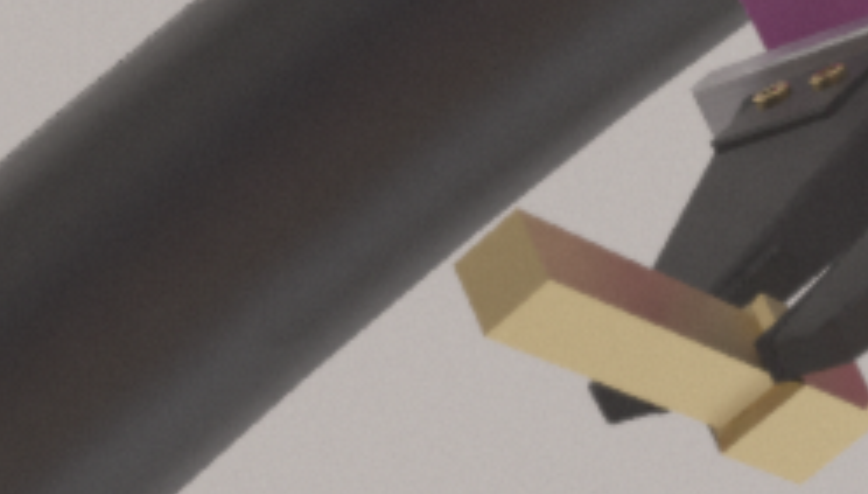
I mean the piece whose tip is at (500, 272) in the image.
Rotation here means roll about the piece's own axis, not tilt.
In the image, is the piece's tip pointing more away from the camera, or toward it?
toward
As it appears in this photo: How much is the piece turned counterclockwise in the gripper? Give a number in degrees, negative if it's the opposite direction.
+27
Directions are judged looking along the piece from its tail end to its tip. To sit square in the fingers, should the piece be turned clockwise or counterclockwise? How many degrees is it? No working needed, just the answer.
27 degrees counterclockwise
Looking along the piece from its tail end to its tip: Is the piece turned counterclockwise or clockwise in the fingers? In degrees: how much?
27 degrees clockwise
